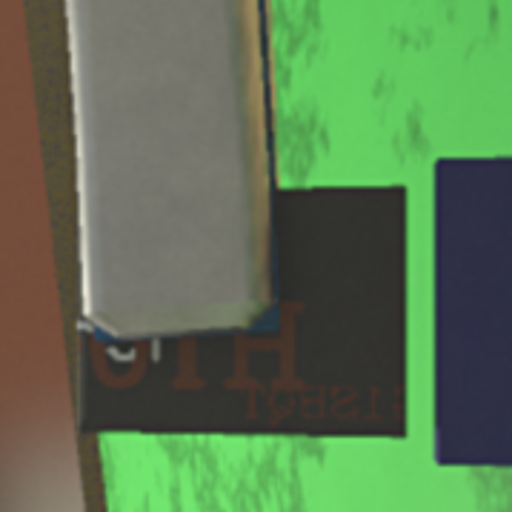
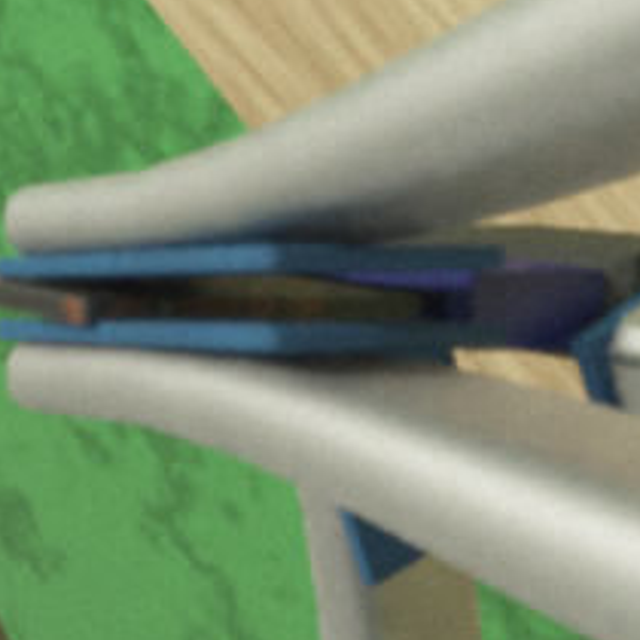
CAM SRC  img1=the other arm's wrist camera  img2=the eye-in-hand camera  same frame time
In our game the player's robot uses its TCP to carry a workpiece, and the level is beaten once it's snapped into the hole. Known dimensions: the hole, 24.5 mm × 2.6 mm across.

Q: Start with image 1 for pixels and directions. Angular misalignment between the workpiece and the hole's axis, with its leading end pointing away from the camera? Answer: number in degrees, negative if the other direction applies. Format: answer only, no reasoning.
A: 0
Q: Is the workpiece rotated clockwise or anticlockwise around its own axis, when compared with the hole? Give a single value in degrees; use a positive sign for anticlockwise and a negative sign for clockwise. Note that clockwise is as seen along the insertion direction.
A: 0
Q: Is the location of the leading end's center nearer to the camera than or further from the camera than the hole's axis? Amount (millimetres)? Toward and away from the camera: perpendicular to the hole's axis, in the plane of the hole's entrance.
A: 0.0 mm
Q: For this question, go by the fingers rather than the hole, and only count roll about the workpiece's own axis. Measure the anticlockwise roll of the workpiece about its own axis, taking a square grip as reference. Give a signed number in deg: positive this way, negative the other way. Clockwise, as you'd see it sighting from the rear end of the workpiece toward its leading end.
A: -7
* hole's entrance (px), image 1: (433, 311)
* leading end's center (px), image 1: (407, 311)
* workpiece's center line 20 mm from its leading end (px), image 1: (199, 311)
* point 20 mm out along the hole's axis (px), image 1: (223, 311)
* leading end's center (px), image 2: (309, 291)
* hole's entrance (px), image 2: (331, 291)
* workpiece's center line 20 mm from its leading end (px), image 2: (115, 293)
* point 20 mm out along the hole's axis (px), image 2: (139, 293)
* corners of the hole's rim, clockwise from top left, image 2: (233, 262), (449, 292), (447, 324), (231, 289)
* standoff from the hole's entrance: 2.4 mm
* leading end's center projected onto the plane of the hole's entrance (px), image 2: (331, 291)
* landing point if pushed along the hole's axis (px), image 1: (433, 311)
